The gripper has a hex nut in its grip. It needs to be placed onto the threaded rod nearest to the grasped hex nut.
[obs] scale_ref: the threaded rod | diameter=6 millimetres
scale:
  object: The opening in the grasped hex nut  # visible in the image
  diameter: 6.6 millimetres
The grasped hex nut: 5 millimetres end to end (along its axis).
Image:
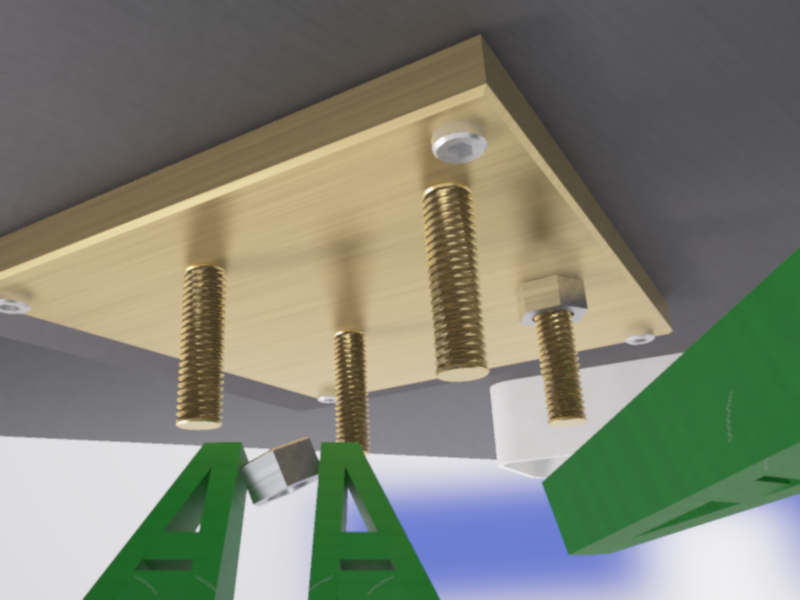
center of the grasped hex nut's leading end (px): (276, 453)
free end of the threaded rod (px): (199, 425)
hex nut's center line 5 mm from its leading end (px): (290, 489)
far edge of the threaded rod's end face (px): (200, 430)
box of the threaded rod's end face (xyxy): [176, 421, 221, 429]
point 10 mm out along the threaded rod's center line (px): (195, 505)
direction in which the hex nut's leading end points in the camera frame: [-0.42, -0.87, 0.27]
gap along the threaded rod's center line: 0.37 cm
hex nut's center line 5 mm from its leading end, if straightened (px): (275, 492)
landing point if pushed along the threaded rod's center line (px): (276, 425)
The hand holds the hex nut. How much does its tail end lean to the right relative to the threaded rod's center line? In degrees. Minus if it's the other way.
22
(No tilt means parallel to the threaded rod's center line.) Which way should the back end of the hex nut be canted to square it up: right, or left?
It should be canted left.
